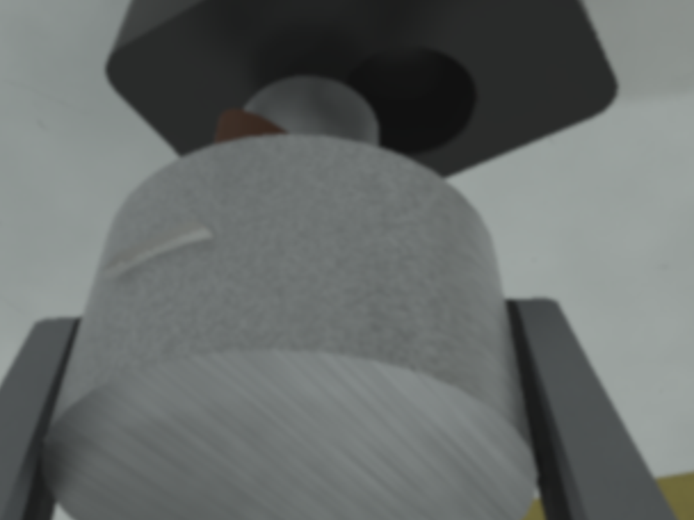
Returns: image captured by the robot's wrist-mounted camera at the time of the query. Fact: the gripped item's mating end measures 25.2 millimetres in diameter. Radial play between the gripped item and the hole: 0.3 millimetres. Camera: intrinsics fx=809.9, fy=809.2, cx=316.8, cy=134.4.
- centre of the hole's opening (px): (407, 104)
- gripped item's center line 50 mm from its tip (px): (295, 366)
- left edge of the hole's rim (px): (339, 105)
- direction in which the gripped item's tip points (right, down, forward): [0.03, -0.65, 0.76]
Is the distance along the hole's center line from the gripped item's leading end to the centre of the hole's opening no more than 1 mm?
no
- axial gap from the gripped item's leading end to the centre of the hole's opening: 8.2 mm
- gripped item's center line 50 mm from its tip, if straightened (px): (295, 366)
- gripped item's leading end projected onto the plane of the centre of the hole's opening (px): (310, 101)
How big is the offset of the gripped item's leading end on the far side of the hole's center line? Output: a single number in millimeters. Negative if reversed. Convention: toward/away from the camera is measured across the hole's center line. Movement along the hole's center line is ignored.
-1.3
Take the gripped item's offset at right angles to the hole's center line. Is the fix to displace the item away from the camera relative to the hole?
Yes
